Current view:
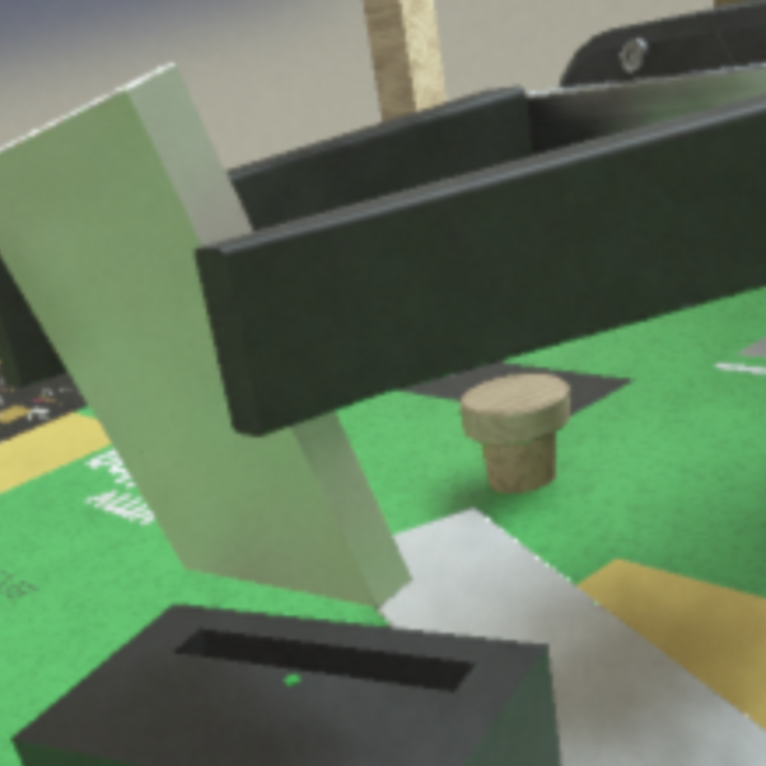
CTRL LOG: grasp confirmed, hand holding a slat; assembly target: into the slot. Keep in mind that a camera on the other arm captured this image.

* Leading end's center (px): (286, 574)
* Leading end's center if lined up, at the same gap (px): (293, 565)
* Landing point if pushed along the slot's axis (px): (310, 666)
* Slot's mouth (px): (315, 657)
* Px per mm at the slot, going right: 6.9
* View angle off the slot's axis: 60°
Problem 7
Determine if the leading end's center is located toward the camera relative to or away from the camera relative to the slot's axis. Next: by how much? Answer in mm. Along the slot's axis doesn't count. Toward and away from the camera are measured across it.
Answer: Toward, 2.2 mm
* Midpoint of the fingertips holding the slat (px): (93, 330)
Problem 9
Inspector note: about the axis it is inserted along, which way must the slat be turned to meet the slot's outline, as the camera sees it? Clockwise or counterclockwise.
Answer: counterclockwise
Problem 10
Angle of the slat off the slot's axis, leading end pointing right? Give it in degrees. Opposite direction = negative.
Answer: 13
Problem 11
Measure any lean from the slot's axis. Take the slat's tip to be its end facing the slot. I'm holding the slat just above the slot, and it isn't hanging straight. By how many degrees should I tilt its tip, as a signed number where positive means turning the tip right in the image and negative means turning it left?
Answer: -13°
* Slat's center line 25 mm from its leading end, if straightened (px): (241, 394)
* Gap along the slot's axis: 14.9 mm
